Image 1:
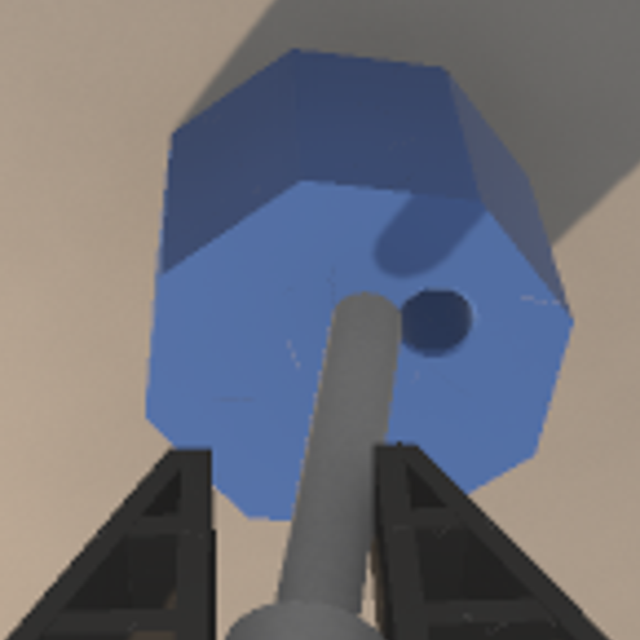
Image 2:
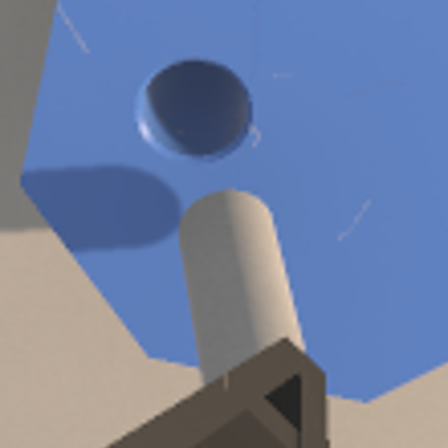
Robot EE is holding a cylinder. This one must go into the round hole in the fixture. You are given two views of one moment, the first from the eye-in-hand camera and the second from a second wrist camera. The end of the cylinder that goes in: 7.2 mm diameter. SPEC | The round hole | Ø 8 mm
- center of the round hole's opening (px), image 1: [436, 322]
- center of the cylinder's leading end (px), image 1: [367, 321]
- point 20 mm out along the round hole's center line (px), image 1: [457, 438]
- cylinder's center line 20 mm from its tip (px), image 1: [345, 450]
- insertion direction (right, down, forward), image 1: [-0.01, -0.64, 0.77]
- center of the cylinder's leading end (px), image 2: [225, 230]
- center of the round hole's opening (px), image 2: [194, 111]
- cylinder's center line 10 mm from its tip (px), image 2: [241, 308]
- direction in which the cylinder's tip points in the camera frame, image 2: [-0.16, -0.46, 0.87]
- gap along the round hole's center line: 4.3 mm
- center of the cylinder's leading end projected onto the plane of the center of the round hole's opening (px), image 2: [228, 204]
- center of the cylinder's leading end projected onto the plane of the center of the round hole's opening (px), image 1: [364, 298]
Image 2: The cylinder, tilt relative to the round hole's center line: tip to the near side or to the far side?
near side
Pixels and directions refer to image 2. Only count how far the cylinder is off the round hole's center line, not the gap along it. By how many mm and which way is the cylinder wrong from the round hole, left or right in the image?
3.4 mm right
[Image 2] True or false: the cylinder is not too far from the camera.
False
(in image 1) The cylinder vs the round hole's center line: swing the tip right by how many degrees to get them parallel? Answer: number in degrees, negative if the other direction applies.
-10
